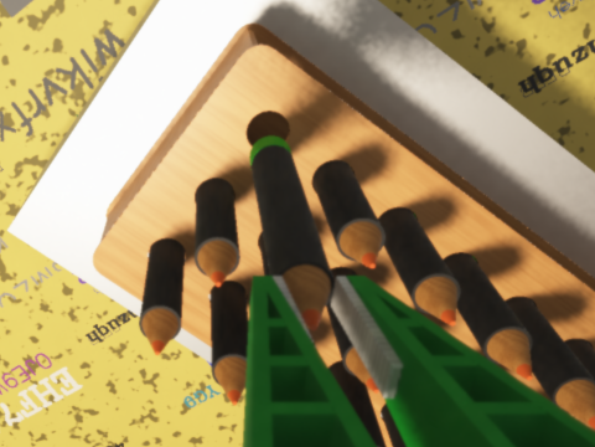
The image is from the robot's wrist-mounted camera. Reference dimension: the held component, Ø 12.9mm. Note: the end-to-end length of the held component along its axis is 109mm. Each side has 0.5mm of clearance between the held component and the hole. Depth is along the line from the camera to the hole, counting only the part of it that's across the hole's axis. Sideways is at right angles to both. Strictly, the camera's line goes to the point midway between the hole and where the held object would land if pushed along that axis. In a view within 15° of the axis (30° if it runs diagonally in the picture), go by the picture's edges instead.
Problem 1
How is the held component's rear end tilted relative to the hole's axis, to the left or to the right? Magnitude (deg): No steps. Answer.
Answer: 0°
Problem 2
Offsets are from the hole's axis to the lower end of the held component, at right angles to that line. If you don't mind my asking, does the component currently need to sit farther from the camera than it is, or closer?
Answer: closer
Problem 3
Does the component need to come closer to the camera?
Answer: Yes.
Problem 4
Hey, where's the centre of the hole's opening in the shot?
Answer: x=267, y=132
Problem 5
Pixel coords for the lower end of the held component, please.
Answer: x=269, y=154
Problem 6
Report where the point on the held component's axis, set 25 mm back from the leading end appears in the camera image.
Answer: x=276, y=181
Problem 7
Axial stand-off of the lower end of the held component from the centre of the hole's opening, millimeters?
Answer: 7.4 mm
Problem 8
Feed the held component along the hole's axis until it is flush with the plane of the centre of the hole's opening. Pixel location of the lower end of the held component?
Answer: x=268, y=147
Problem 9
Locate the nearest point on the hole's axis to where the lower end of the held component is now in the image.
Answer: x=269, y=138
